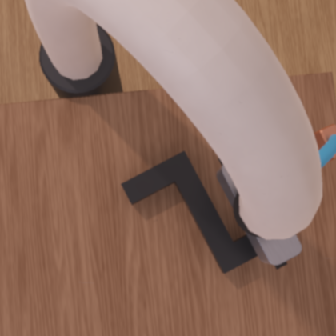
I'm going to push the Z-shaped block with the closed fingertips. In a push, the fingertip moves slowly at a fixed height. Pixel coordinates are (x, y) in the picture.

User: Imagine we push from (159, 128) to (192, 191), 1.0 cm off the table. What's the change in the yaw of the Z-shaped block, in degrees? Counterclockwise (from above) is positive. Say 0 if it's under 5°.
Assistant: 0
